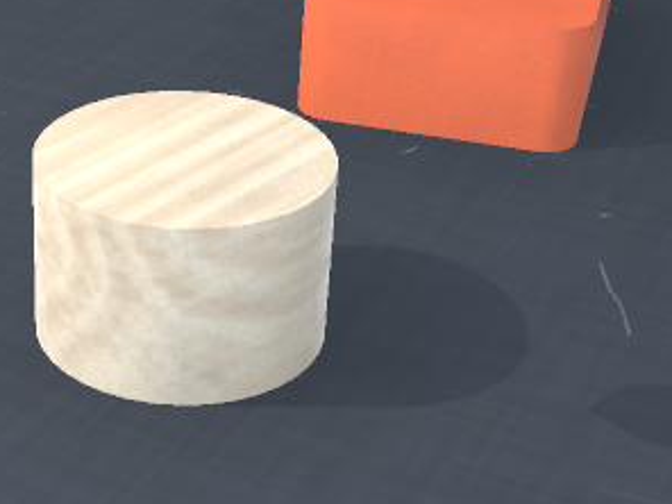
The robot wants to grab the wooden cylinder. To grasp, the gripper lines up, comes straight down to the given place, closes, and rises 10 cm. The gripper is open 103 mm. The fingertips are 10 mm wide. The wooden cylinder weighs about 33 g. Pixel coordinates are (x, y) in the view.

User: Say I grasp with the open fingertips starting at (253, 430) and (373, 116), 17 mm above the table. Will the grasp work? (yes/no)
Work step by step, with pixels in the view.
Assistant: Way in: clear.
The fingers overlap it by 14 mm from their tips.
They meet a corner or a slope.
That's too steep for friction to hold.
Answer: no
